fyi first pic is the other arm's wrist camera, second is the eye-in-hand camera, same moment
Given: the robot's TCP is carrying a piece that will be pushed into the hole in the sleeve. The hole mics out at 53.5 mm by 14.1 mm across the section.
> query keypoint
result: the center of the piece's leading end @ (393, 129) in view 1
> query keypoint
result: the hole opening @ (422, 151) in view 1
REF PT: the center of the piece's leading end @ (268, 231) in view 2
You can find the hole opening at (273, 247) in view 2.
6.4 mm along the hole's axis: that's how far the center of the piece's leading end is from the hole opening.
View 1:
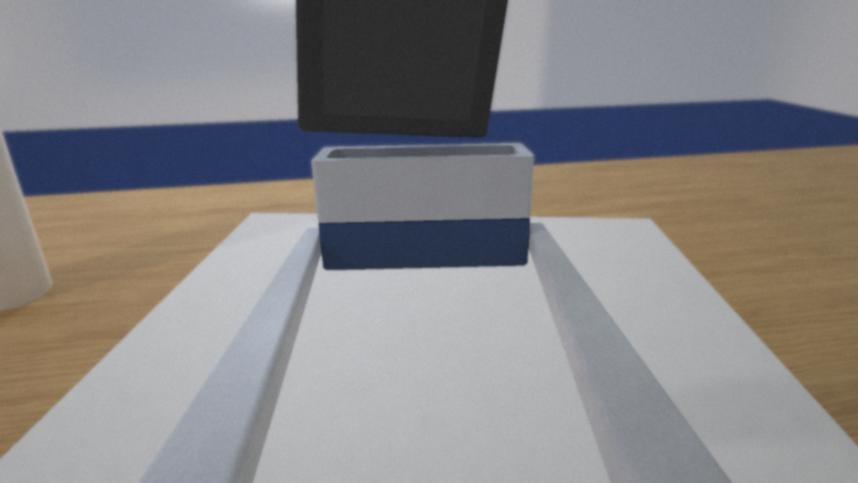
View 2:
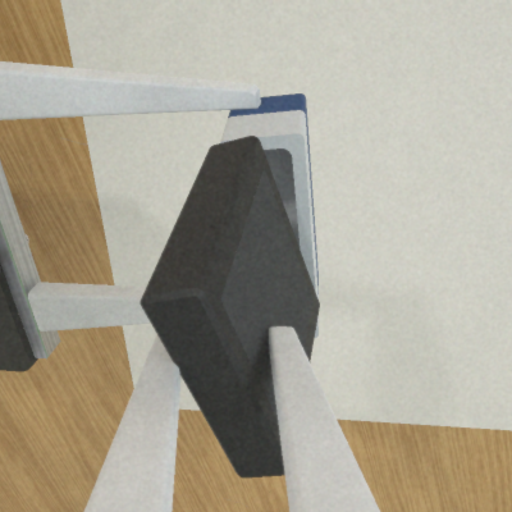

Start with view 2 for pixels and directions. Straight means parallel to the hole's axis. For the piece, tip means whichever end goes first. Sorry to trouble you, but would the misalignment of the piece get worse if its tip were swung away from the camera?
No
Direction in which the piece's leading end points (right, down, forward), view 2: [0.19, -0.68, 0.71]
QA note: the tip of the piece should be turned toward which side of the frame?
Left
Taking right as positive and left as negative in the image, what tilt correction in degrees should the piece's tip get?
-5.4°
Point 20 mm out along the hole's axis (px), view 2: (268, 287)
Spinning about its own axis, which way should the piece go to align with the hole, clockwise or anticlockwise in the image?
It should go clockwise.
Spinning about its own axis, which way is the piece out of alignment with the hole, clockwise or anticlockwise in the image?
It's out anticlockwise.
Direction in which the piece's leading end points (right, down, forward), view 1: [-0.10, 0.88, 0.46]
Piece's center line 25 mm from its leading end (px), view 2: (251, 294)
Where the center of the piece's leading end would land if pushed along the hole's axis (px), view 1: (394, 152)
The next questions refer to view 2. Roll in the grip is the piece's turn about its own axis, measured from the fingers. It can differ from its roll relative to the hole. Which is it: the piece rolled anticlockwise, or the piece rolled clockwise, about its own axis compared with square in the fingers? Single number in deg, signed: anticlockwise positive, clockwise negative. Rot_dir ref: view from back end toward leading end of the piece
20.2
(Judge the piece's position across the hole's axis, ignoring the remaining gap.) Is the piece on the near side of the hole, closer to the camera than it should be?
Yes
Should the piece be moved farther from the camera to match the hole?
Yes
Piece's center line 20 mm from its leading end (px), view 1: (399, 54)
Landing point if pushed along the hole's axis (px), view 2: (270, 220)
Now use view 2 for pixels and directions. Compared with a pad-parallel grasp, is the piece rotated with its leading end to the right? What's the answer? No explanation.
Yes
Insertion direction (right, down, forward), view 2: [0.08, -0.59, 0.80]
